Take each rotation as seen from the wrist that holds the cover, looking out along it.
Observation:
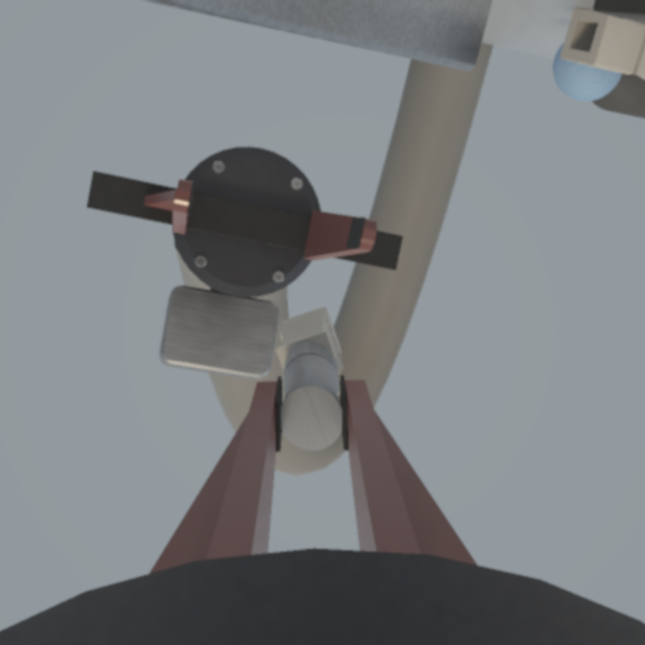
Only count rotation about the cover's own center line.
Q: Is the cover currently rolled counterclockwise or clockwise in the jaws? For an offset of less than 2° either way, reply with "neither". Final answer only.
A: counterclockwise
